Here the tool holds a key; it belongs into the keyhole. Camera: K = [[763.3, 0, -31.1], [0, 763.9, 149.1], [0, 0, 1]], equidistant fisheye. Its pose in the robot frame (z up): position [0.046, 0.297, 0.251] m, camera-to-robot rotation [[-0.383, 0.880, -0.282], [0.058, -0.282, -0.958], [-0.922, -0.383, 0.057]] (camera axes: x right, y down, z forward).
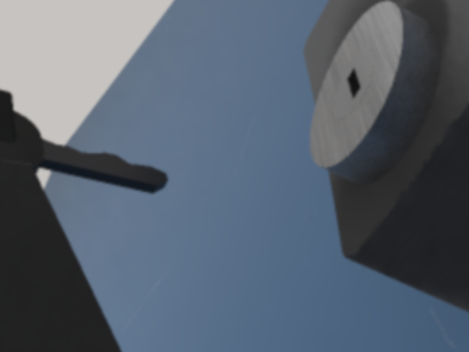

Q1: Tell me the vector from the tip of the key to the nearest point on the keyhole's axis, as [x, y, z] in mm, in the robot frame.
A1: [-16.0, 37.3, 0.0]
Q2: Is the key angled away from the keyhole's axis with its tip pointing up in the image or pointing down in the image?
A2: Up
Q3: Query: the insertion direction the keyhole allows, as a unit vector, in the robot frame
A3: [0.00, 0.00, -1.00]
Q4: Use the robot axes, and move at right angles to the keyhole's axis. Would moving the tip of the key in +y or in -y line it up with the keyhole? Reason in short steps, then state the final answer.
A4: Move down in the image ≈ -30.6 mm, along [0.90, -0.43, 0.00]
Move away from the camera ≈ -26.7 mm, along [-0.43, -0.90, 0.00]
y: -30.6 × -0.43 + -26.7 × -0.9 = 37.2 mm
Answer: +y
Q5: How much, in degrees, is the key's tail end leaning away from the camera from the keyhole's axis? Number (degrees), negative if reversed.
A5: -15
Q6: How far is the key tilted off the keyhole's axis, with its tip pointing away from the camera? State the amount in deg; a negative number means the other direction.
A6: 15
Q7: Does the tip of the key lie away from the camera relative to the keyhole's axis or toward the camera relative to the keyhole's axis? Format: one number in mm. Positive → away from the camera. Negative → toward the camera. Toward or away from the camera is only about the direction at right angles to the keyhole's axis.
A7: 26.7
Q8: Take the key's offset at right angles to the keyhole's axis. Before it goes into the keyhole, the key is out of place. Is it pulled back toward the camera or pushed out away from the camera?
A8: Pushed out
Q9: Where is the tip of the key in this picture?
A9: [164, 181]
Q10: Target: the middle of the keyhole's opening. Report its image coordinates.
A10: [353, 83]
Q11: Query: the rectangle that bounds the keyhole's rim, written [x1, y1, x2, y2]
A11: [347, 67, 361, 99]
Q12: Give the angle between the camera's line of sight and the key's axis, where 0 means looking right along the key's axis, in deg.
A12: 65°
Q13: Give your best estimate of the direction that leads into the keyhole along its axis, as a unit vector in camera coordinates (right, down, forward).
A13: [0.92, 0.38, -0.06]
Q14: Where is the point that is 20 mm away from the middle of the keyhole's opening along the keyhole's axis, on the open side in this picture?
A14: [251, 34]
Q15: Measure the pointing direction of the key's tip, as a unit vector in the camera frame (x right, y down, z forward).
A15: [0.96, 0.22, 0.17]
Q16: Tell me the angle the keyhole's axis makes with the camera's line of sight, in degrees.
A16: 69°
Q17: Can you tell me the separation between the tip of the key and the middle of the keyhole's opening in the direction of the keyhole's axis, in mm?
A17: 18.7 mm
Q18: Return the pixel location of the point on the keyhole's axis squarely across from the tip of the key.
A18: [258, 37]
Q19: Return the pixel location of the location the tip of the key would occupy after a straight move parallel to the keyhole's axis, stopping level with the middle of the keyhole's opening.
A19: [246, 215]
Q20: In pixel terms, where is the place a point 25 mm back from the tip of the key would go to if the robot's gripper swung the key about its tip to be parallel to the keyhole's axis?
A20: [50, 133]
